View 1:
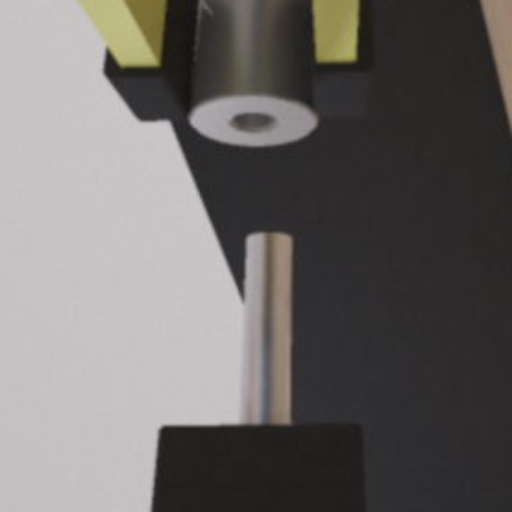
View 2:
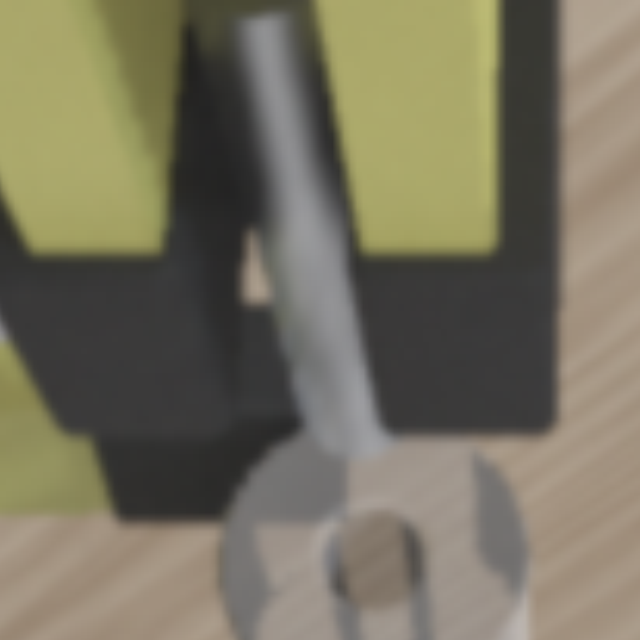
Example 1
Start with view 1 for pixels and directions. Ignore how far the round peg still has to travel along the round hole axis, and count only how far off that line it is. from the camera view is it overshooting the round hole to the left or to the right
to the right

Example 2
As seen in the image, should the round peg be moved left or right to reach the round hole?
Left
